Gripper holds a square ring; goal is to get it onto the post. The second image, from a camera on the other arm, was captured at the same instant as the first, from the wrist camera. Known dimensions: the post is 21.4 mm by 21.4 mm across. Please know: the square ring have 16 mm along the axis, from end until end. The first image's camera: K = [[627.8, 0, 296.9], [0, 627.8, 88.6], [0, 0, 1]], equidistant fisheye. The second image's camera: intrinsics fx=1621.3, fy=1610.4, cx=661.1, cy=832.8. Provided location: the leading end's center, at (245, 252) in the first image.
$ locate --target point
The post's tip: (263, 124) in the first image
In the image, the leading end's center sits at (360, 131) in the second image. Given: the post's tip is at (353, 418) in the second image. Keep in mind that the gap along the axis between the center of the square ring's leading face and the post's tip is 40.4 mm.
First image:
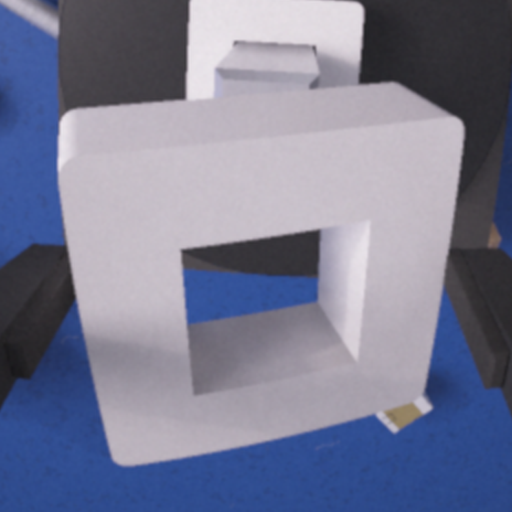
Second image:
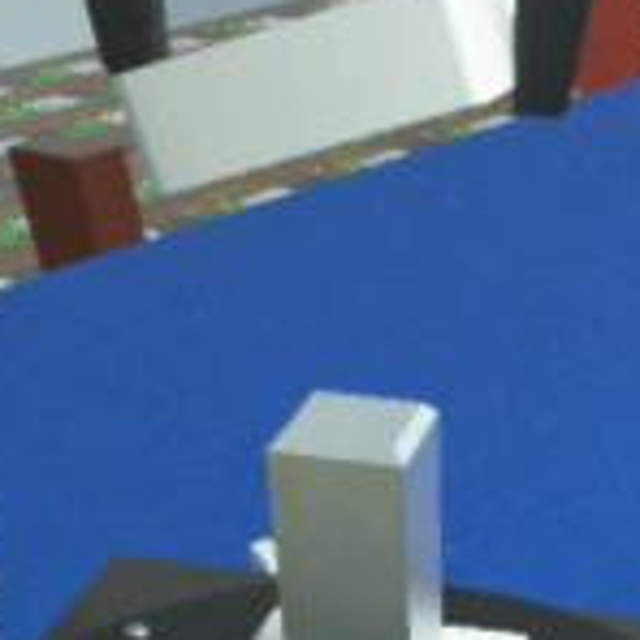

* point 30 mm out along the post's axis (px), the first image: (254, 167)
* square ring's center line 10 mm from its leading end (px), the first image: (265, 289)
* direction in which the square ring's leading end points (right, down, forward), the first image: [-0.33, -0.28, 0.90]
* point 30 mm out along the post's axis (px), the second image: (343, 223)
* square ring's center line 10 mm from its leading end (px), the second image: (335, 57)
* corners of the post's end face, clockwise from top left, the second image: (315, 391), (422, 403), (394, 447), (281, 434)
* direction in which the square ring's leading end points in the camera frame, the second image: [0.26, 0.85, 0.46]
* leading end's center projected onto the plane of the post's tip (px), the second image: (372, 394)
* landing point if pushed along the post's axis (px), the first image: (260, 170)
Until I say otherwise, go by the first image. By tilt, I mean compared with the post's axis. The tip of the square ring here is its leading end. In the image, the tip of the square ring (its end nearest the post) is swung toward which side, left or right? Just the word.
left
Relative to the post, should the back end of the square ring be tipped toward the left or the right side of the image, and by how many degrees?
Toward the left side, 20 degrees
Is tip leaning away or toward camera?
toward
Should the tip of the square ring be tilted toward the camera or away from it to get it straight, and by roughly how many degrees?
Away from the camera, 4°
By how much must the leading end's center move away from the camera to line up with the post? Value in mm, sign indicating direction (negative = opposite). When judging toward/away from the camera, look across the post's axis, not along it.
-10
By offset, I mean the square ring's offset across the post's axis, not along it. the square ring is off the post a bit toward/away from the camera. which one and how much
away, 10 mm
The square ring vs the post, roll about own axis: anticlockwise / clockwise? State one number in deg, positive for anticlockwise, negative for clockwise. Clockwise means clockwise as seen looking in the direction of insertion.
3
